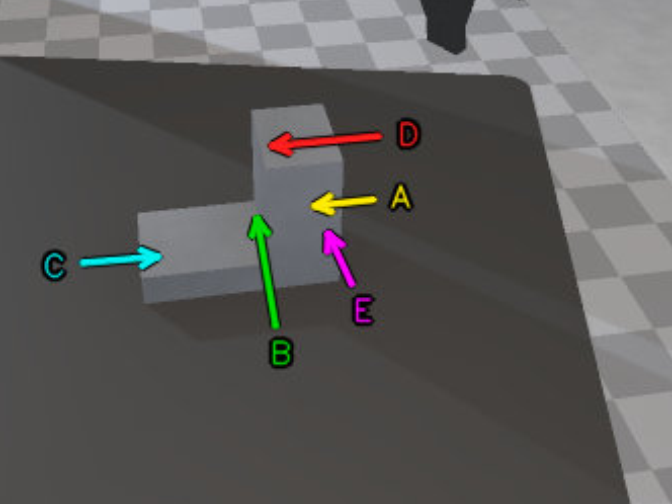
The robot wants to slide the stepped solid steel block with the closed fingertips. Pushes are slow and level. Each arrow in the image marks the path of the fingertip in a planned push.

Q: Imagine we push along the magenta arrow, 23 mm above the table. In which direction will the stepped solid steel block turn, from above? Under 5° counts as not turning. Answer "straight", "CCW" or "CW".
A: CCW

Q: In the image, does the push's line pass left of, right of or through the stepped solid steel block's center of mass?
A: Right of it
